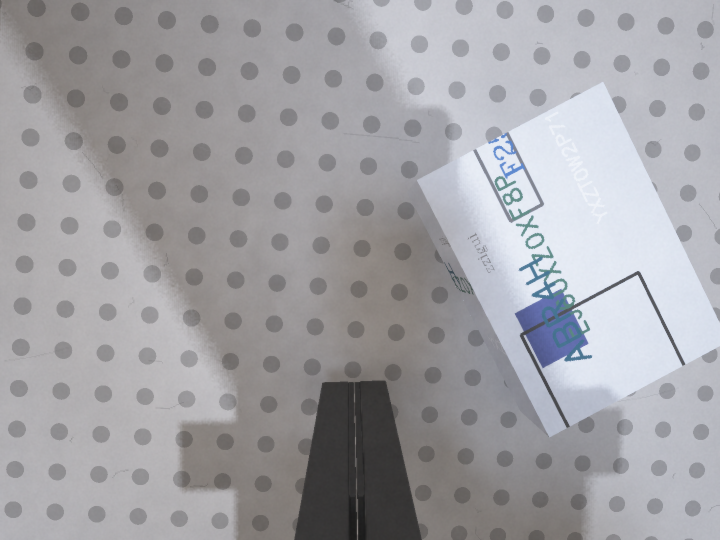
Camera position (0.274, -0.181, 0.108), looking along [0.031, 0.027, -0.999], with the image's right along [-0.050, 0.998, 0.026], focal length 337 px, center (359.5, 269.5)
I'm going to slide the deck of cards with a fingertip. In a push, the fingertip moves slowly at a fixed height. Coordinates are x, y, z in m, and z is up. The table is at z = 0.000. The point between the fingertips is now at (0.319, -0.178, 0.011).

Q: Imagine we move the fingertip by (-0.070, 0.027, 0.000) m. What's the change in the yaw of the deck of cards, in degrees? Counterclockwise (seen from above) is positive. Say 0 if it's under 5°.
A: -26
